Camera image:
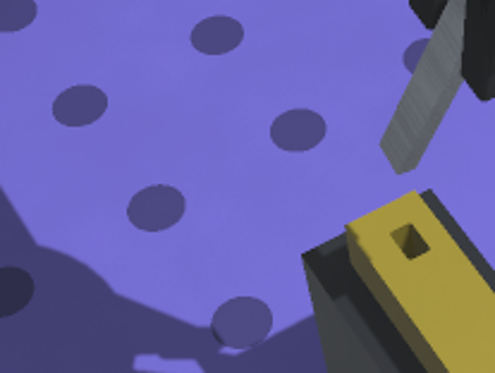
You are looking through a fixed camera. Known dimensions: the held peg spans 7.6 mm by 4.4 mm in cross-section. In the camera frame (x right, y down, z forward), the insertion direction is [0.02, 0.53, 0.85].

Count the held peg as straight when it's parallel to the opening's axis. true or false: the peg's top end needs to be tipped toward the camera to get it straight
false
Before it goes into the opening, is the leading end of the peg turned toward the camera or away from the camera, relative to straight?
away
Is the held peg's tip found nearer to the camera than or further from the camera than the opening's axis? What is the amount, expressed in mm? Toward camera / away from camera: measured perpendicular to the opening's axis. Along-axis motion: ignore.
0.3 mm nearer
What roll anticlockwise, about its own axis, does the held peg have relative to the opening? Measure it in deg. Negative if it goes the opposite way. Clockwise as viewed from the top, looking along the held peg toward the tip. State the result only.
0
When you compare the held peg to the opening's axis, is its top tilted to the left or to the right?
right
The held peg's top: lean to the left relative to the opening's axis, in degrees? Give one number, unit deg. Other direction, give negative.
-19
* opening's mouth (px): (409, 241)
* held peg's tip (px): (397, 156)
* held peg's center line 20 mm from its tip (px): (427, 98)
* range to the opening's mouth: 28.3 cm
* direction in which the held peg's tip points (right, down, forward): [-0.32, 0.43, 0.84]
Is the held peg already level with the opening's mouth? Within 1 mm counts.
no
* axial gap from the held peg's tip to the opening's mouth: 29.5 mm
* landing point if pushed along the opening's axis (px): (406, 243)
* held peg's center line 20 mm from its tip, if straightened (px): (390, 87)
